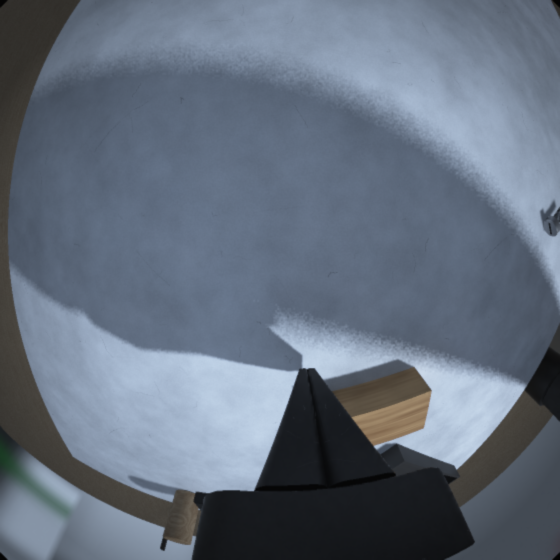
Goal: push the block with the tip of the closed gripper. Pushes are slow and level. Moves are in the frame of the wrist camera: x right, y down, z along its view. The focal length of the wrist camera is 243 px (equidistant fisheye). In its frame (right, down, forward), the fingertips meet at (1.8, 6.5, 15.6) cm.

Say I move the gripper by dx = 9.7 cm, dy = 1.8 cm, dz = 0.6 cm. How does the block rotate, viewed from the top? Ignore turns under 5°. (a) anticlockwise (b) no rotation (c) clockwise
c

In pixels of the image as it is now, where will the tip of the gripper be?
(421, 382)

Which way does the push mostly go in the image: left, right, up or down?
right

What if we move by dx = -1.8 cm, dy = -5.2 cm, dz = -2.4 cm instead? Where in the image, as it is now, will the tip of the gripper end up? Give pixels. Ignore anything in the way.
(279, 302)

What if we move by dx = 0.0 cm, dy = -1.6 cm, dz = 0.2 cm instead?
(306, 352)

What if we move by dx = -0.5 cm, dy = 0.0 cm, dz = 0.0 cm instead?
(298, 375)

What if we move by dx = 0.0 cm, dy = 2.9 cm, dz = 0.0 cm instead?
(305, 410)
